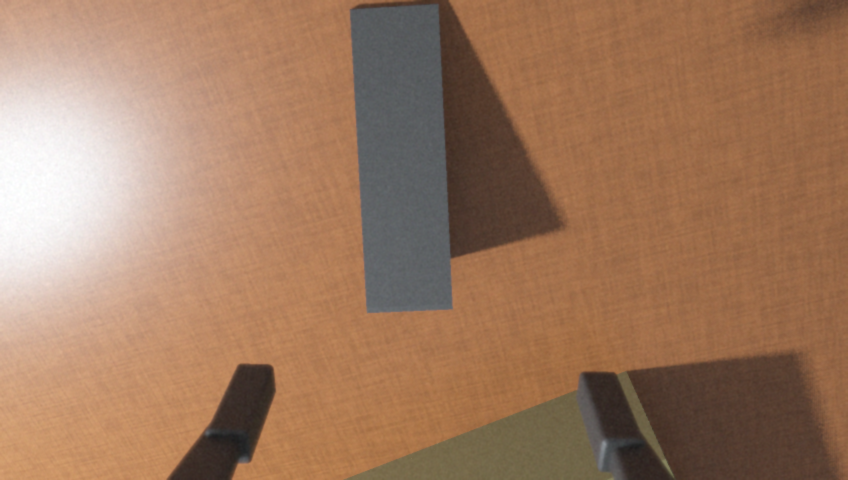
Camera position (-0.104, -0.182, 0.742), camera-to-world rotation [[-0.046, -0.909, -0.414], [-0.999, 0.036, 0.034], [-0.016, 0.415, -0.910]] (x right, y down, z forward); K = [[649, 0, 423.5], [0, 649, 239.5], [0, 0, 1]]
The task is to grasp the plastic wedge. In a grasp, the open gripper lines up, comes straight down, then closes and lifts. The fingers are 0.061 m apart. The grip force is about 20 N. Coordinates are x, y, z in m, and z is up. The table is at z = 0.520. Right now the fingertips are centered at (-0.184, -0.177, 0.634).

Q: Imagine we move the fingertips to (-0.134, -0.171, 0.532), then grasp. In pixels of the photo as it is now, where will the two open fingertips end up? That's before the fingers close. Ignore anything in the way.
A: (308, 48) and (502, 52)

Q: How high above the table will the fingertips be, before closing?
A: 0.012 m

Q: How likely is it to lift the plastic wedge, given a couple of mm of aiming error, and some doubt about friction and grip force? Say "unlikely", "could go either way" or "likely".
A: unlikely

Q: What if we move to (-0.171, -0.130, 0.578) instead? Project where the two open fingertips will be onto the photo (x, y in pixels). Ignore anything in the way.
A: (147, 218) and (367, 223)

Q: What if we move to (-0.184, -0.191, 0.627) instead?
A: (350, 355) and (639, 362)

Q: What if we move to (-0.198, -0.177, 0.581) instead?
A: (324, 304) and (537, 308)

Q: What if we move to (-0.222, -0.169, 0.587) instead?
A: (302, 386) and (510, 391)
